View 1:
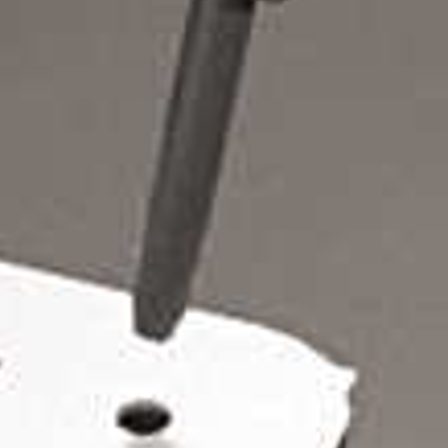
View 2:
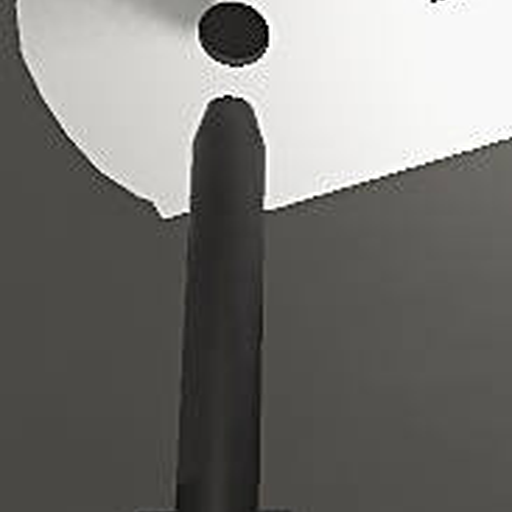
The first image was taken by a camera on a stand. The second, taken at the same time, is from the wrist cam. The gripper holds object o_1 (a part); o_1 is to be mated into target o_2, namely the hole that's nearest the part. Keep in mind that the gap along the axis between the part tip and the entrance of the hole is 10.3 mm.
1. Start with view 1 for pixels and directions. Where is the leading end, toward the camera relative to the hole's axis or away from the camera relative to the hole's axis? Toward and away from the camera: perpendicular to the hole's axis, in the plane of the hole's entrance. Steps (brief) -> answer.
View 1: leading end at x=152, y=335, hole at x=143, y=417
View 2: leading end at x=230, y=111, hole at x=234, y=34
Let g be the gap along the axis, d the offset away from view 1's camera, and s the offset to the right in view 1
s ≈ 1.2 mm
In view 1 it looks 9.0 mm out along the axis: 0.81 g + 0.59 d = 9.0
In view 2 it looks 0.3 mm across the axis (right is positive): 0.83 d - 0.56 s = 0.3
Solving: g = 10.3 mm, d = 1.2 mm
Final answer: Away

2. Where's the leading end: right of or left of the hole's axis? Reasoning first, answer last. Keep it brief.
Leading end at x=152, y=335, hole at x=143, y=417
Gap along the axis ≈ 10.3 mm
Pushed straight in, it lands at x=154, y=410
Its miss has a component of 10.8 px right
Scale that way ≈ 8.73 px/mm
Offset = 10.8 / 8.73 = 1.2 mm
Final answer: Right

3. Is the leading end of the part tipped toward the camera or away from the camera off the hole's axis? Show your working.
If it were straight, the part would be seen about 55° from end-on
It's seen about 68° from end-on
Its tail end leans 68 - 55 = 13° away from the camera, so its leading end points toward the camera
Final answer: Toward

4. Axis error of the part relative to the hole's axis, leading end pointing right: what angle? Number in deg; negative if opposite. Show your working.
Leading end at x=152, y=335
30 mm back along its center line: x=207, y=78
If it were straight, that would be at x=146, y=98
The difference has a component of 62.2 px right
At about 9.45 px/mm, that's 62.2 / 9.45 = 6.6 mm
Its tail end leans asin(6.6 / 30) = 13° that way, so its leading end points left
Final answer: -13
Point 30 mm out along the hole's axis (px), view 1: x=136, y=189
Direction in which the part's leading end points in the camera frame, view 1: [-0.20, 0.85, 0.49]
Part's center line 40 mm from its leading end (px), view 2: x=217, y=507
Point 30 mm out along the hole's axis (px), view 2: x=215, y=232
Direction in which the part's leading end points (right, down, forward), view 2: [-0.01, -0.94, 0.34]
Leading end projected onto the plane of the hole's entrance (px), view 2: x=235, y=50

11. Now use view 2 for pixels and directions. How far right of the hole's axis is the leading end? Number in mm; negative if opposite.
0.3

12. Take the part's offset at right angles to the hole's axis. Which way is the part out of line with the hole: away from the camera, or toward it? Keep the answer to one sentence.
It is out of line away from the camera.

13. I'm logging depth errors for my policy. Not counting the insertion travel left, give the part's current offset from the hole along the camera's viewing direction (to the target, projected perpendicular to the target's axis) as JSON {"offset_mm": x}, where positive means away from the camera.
{"offset_mm": 1.7}

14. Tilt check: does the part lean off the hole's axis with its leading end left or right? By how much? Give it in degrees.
Left, 3°

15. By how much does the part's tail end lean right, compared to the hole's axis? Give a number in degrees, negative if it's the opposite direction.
3
